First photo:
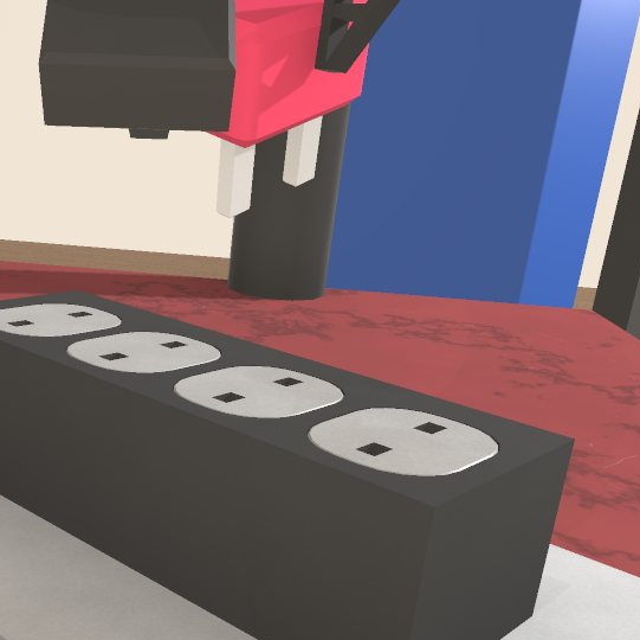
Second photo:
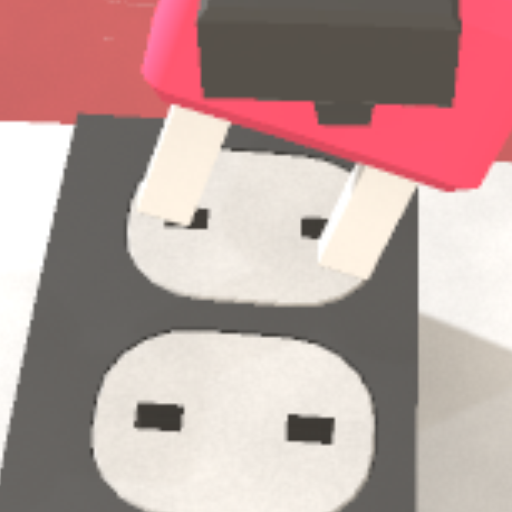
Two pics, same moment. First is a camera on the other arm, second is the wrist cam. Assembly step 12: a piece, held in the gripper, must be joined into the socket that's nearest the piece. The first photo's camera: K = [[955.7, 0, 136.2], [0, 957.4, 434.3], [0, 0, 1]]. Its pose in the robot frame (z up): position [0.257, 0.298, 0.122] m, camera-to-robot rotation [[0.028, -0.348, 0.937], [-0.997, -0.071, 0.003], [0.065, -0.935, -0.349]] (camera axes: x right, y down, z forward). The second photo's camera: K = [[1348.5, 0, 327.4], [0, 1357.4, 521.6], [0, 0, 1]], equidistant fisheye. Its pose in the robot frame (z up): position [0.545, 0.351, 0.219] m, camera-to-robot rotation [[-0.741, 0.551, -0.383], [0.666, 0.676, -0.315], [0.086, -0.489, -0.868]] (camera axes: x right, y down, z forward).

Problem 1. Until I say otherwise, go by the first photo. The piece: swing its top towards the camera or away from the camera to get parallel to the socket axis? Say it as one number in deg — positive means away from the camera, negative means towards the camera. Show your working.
If it were straight, the piece would be seen about 84° from end-on
It's seen about 64° from end-on
Its top leans 84 - 64 = 20° towards the camera, so its lower end points away from the camera
Answer: +20

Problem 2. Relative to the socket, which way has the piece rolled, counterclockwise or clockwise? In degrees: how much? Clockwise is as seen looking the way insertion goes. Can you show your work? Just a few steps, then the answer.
Across its lower end, its midline runs from [259, 193] to [273, 199]
Matched to the socket, that would run from [259, 193] to [273, 199]
So it's rolled about 0°
Answer: 0 degrees
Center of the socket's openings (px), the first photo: [259, 389]
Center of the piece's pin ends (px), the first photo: [266, 196]
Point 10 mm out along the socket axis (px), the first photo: [264, 348]
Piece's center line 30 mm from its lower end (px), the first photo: [280, 58]
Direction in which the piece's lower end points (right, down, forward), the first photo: [-0.01, 0.76, 0.65]
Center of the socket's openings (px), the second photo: [234, 423]
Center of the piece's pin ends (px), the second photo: [253, 238]
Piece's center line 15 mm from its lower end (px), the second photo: [298, 136]
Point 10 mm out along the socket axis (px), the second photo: [236, 383]
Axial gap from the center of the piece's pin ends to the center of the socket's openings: 44.1 mm
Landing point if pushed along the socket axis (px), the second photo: [240, 443]
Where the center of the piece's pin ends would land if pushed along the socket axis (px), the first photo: [245, 386]

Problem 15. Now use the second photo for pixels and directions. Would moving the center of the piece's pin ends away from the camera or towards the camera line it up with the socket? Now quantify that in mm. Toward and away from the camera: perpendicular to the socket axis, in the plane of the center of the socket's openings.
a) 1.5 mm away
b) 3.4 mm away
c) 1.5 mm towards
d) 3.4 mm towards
b

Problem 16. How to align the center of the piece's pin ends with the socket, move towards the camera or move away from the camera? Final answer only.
Away

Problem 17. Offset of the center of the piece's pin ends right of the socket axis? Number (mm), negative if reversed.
+1.1

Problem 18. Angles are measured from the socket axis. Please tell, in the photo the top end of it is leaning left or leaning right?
right

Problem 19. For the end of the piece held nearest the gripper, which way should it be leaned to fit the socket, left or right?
left
